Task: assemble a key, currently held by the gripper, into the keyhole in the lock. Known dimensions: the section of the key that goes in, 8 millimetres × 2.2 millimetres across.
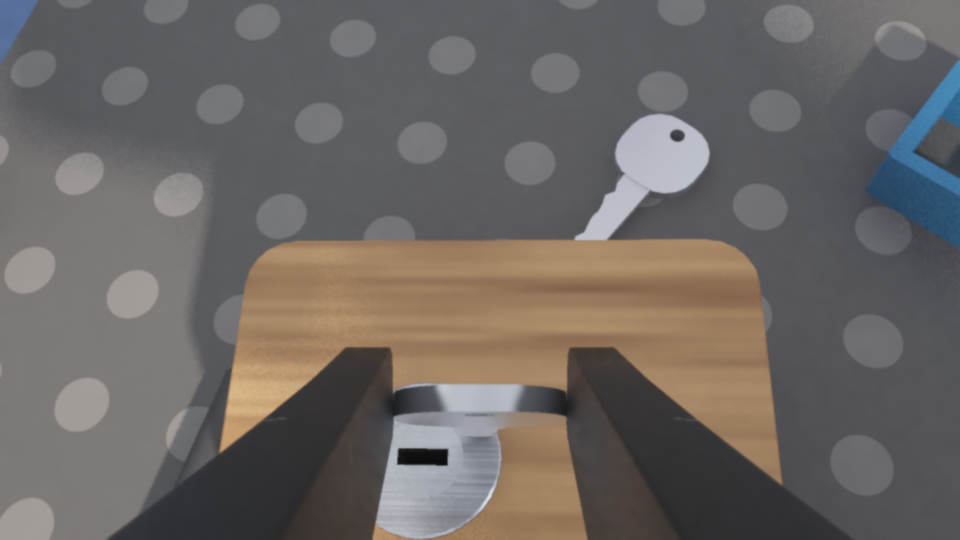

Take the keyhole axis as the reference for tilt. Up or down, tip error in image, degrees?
Up 10°

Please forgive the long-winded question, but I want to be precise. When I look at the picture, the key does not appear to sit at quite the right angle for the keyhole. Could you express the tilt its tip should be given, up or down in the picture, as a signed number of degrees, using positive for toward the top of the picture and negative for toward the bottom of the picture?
-10°

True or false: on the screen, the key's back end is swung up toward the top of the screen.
False

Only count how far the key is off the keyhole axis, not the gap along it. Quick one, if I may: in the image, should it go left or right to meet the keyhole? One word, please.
left

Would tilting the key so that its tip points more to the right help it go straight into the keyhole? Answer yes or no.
yes

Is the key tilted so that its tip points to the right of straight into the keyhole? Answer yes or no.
no

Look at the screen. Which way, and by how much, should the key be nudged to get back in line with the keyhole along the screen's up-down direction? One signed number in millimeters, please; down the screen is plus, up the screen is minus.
+4 mm

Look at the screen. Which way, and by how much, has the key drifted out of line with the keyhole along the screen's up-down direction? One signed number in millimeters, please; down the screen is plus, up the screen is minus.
-4 mm
